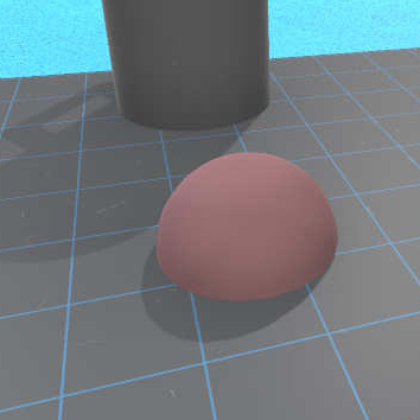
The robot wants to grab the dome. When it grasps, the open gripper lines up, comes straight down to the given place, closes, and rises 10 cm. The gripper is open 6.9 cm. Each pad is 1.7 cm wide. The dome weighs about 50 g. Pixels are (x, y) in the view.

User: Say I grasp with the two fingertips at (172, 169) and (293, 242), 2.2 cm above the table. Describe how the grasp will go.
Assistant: It slips out of the fingers as they lift.
